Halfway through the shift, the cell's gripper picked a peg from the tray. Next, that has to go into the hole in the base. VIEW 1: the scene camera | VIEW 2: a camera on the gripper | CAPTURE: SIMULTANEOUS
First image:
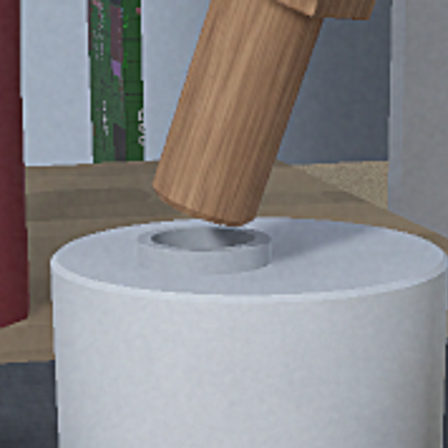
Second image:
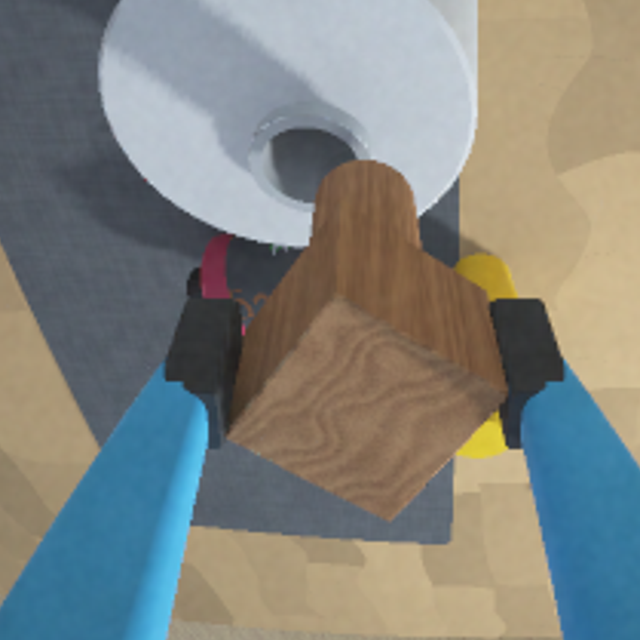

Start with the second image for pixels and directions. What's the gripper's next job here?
Tilt the peg's rear end 3° to the left and 19° further from the camera, pivoting on its leading end. Shift the peg 16 mm to the left. Then guide it straight in.
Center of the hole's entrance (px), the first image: (203,237)
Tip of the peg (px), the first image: (200,208)
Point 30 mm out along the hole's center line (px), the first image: (201,114)
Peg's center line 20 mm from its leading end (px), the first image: (227,128)
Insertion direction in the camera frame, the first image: [0.00, 0.93, 0.38]
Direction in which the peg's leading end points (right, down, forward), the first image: [-0.33, 0.86, 0.40]
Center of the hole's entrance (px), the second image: (310,166)
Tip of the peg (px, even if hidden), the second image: (364,203)
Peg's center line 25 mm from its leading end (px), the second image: (364,247)
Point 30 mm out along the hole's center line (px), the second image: (292,247)
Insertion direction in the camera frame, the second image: [0.10, -0.66, 0.75]
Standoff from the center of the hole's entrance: 10 mm
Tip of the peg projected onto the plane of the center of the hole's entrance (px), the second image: (368,178)
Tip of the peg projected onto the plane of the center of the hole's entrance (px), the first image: (201,250)
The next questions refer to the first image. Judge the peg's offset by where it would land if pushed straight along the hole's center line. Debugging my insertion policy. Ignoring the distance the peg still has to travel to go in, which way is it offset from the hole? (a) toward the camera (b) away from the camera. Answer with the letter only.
a
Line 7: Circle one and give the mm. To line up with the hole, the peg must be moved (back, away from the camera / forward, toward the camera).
Back, away from the camera, 16 mm
